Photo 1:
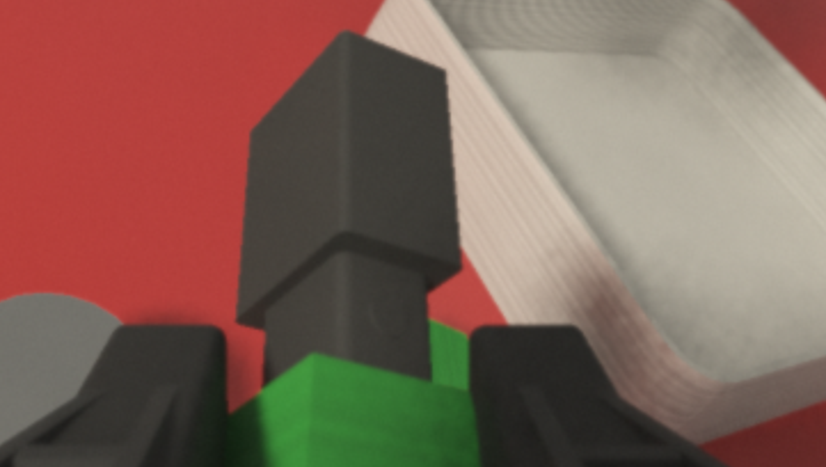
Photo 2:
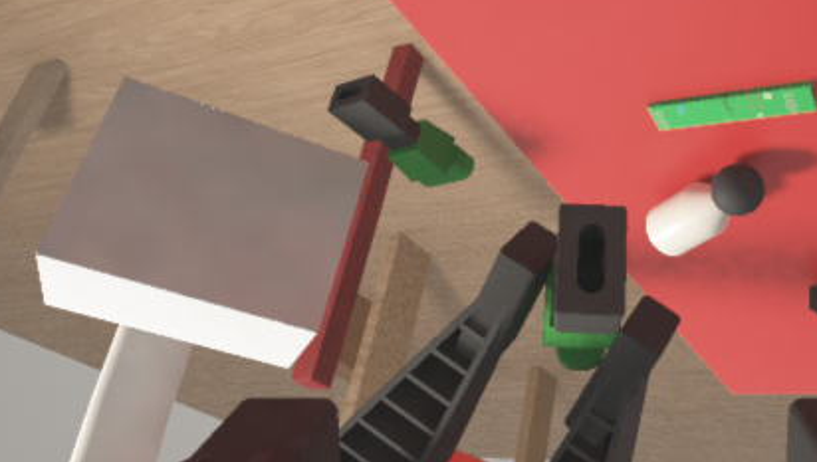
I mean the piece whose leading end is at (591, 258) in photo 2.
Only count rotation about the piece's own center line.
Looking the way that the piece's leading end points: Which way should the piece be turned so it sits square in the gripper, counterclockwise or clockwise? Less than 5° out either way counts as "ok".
Counterclockwise
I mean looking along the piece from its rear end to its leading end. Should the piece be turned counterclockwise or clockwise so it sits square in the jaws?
Counterclockwise
